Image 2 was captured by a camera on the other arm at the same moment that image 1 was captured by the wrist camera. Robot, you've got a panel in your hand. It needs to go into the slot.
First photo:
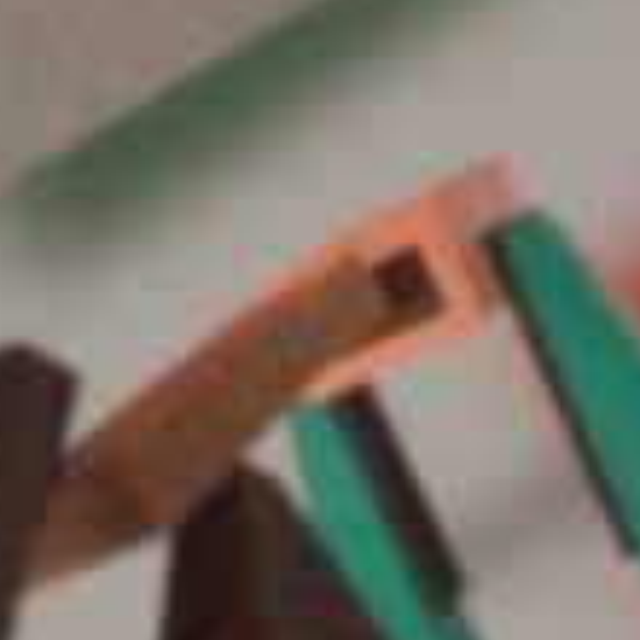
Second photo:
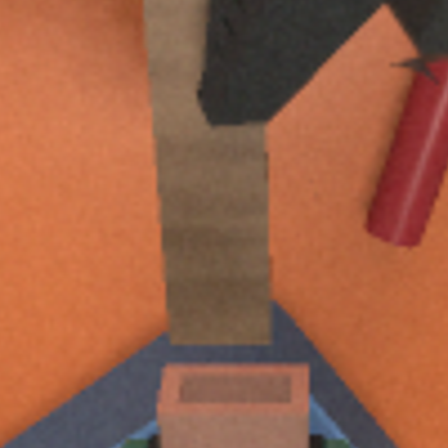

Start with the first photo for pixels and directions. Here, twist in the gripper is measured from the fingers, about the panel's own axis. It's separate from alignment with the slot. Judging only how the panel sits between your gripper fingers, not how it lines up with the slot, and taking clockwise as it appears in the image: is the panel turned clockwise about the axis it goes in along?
Yes
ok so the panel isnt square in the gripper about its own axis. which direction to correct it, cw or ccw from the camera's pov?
ccw
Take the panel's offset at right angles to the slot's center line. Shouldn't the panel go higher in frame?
No
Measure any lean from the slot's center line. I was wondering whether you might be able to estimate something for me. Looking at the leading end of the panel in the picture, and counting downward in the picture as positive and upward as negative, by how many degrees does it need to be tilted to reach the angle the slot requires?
+2°
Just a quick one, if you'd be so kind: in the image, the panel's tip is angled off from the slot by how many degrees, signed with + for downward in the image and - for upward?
-2°
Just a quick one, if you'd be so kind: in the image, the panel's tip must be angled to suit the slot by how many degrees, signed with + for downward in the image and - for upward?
+2°
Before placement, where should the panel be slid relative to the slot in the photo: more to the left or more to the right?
It should be slid more to the right.
